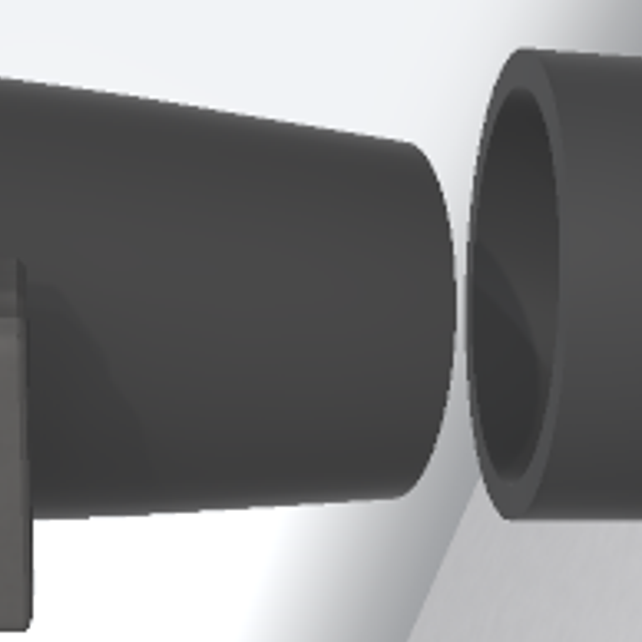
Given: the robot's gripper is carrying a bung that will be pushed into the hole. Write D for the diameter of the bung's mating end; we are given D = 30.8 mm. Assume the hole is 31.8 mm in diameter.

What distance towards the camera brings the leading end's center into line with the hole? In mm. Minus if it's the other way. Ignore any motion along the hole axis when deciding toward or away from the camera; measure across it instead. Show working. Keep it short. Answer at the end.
Leading end at (393, 321), hole at (511, 286)
Gap along the axis ≈ 9.5 mm
Pushed straight in, it lands at (512, 325)
Its miss has a component of 2.3 px towards the camera
Scale that way ≈ 2.74 px/mm
Offset = 2.3 / 2.74 = 0.8 mm
So: -0.8
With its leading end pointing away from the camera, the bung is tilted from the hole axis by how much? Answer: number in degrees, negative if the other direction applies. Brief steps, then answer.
If it were straight, the bung would be seen about 81° from end-on
It's seen about 71° from end-on
Its tail end leans 81 - 71 = 10° towards the camera, so its leading end points away from the camera
So: 10
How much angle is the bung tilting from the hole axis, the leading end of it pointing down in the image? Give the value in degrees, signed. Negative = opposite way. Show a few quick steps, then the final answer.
Leading end at (393, 321)
20 mm back along its center line: (133, 308)
If it were straight, that would be at (127, 312)
The difference has a component of 4.7 px up in the image
At about 13.48 px/mm, that's 4.7 / 13.48 = 0.3 mm
Its tail end leans asin(0.3 / 20) = 1° that way, so its leading end points down in the image
So: 1
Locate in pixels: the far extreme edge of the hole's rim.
(471, 286)
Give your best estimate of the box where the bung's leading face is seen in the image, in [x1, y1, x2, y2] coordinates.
[339, 142, 456, 498]
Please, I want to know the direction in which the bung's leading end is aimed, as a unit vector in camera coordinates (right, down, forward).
[0.88, 0.01, 0.47]
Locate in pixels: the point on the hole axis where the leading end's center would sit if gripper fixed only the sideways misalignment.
(392, 282)
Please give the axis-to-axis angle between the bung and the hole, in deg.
9 deg
